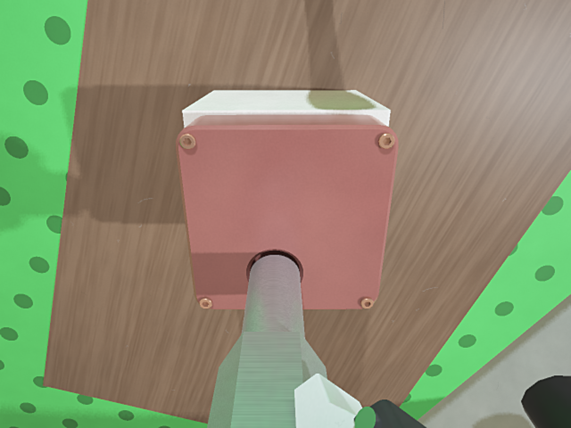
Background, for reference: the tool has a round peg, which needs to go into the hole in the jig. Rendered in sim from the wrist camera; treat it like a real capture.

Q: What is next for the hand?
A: It's lined up and straight, so guide it straight in.
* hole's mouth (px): [274, 273]
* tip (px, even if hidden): [274, 273]
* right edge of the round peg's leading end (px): [295, 274]
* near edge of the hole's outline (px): [275, 252]
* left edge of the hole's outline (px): [249, 273]
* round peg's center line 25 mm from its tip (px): [273, 312]
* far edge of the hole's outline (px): [274, 294]
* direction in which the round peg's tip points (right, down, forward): [0.00, -0.41, 0.91]
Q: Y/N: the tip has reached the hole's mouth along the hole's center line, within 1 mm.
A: yes
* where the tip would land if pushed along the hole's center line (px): [274, 273]
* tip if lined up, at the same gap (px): [274, 273]
